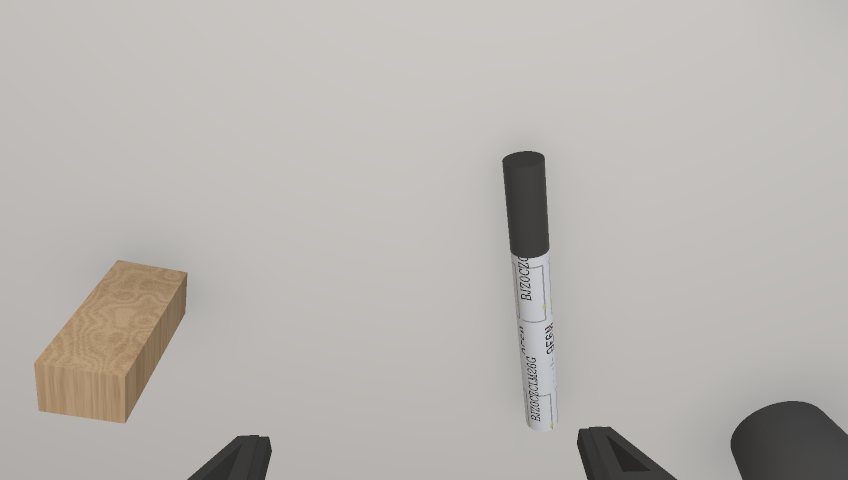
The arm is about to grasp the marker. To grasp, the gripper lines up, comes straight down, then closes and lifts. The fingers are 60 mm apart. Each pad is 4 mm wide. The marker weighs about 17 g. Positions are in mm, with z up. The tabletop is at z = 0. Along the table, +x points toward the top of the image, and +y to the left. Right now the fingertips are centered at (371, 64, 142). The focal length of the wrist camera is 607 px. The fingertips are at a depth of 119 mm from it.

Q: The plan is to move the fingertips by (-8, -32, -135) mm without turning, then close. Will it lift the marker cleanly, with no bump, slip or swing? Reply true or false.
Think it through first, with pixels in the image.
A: Open fingertips: (423, 188) and (574, 184)
Their height above the table: 6 mm
Way in: clear.
The fingers overlap it by 10 mm from their tips.
Width at the pads: 16 mm
Once gripped, the pads press on it about 10° from head-on.
Weight: about 17 g
Center of mass: (533, 305), 58 mm horizontally from the middle of where it's gripped
The pads can hold that.
Answer: true
